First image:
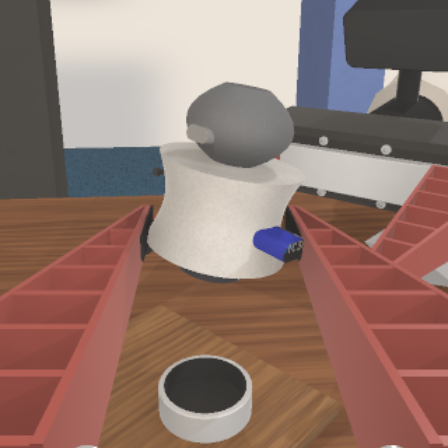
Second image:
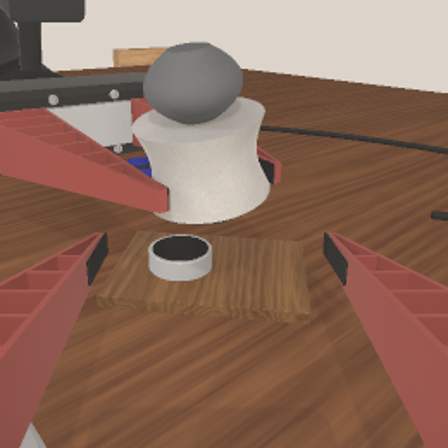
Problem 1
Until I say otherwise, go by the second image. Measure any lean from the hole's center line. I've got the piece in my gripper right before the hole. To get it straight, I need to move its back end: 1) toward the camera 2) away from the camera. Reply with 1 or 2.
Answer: 2

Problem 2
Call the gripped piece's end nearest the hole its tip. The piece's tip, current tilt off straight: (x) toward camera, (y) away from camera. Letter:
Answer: y

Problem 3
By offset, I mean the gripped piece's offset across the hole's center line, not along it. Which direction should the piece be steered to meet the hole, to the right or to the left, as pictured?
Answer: It should be steered to the left.

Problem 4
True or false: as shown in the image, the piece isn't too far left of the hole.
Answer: True

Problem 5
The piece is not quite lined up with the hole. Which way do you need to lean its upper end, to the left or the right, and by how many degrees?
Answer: To the right, 8°

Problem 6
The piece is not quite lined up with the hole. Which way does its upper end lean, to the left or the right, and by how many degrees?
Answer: To the left, 8°

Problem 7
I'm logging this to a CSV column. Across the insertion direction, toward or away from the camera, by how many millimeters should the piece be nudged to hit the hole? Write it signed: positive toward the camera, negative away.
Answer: -21
